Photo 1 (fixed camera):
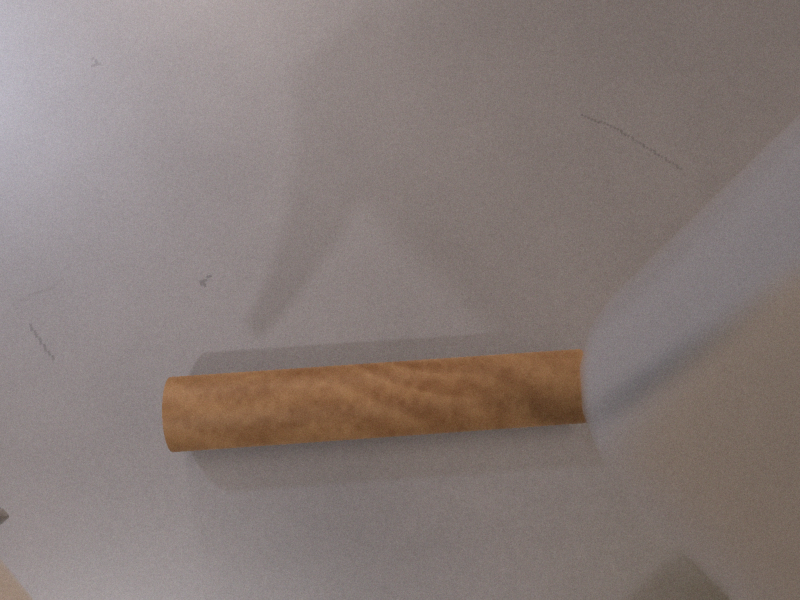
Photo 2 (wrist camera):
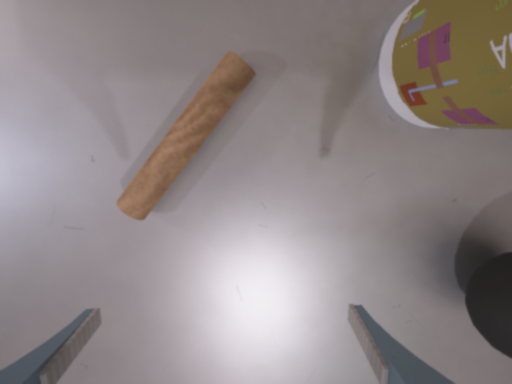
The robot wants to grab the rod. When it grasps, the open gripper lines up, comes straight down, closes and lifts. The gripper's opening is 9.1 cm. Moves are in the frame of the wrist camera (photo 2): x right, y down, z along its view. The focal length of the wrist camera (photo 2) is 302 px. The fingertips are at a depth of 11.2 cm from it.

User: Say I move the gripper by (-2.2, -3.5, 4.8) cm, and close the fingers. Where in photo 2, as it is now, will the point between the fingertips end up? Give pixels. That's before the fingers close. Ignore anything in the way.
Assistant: (192, 211)

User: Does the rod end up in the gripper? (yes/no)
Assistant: no

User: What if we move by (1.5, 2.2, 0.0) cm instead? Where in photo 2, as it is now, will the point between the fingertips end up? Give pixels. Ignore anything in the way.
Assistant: (265, 372)

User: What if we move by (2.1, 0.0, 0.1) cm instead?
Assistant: (282, 312)

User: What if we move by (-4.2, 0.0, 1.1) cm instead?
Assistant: (125, 302)

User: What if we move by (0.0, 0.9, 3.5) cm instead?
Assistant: (232, 302)

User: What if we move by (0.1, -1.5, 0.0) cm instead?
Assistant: (227, 274)
